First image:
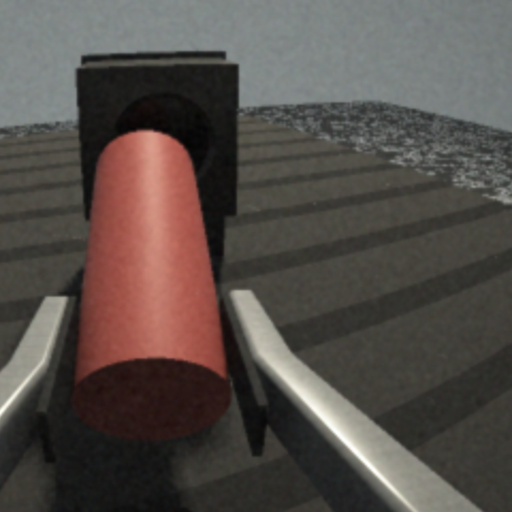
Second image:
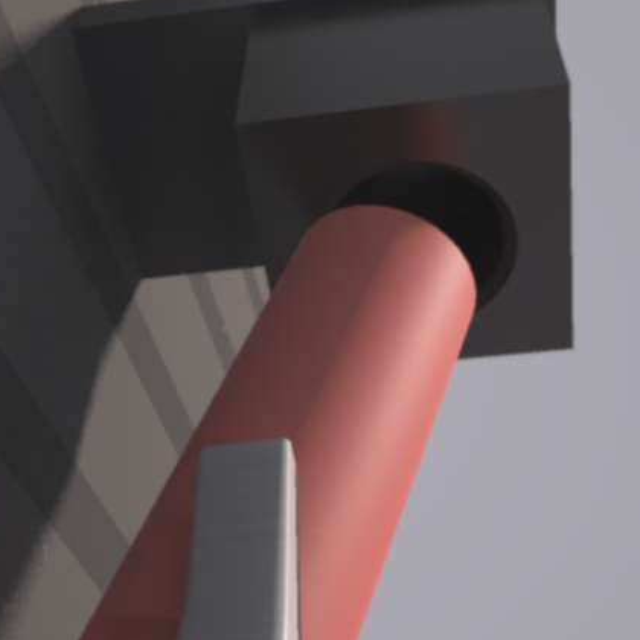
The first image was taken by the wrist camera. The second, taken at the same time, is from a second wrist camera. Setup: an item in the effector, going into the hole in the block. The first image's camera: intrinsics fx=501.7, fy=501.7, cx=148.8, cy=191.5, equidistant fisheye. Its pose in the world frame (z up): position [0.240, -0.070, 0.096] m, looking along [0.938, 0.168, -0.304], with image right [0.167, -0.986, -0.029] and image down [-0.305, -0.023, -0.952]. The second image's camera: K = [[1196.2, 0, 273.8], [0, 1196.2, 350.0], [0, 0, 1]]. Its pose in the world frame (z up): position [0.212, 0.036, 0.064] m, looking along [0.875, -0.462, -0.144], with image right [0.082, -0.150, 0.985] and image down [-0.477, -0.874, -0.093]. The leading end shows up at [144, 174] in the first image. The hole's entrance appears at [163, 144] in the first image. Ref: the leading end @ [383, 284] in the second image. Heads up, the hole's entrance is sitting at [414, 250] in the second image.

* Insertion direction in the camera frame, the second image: [0.05, -0.63, 0.78]
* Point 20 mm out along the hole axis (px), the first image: [166, 159]
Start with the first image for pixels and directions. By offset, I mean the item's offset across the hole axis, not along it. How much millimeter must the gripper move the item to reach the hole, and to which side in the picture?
6.3 mm to the right
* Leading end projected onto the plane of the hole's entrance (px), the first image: [144, 159]
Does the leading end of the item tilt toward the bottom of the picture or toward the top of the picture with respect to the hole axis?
Up
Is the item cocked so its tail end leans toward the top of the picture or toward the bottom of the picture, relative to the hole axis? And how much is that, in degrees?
Down, 16°
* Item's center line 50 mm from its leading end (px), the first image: [148, 296]
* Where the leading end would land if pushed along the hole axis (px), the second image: [381, 221]
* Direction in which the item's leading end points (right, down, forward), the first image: [-0.02, -0.56, 0.83]
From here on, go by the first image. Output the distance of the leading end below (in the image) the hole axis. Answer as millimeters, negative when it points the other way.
5.1
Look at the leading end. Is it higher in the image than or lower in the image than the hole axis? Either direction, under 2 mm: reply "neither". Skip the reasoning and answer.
Lower
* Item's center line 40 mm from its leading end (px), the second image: [302, 462]
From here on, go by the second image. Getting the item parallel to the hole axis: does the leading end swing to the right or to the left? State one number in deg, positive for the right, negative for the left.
-16
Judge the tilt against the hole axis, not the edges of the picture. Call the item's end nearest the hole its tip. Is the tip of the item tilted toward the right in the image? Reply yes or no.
yes
